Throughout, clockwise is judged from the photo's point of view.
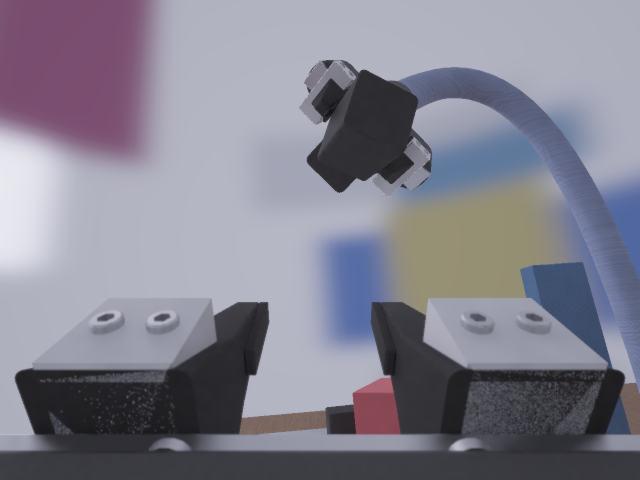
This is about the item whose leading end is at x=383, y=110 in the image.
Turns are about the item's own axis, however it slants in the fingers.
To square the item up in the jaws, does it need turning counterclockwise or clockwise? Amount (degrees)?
24° clockwise
